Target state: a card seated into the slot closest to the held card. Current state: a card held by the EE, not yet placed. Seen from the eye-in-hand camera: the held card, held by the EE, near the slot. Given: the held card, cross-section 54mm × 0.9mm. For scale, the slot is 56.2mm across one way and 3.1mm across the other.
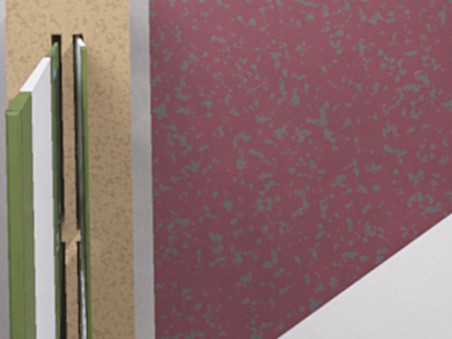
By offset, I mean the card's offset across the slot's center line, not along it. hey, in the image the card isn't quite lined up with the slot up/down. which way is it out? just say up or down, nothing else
down
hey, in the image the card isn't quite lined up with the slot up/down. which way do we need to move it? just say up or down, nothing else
up
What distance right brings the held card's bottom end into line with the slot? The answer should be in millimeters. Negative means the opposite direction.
-0.4
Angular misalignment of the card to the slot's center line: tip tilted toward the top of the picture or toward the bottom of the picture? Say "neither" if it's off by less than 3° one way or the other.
neither
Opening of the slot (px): (58, 132)
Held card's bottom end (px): (58, 149)
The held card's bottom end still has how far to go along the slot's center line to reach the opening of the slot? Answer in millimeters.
Can't tell exactly when looking along the axis: roughly 6 to 20 mm. A side view would settle it.
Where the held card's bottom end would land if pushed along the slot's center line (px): (59, 135)
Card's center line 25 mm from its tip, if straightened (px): (55, 185)
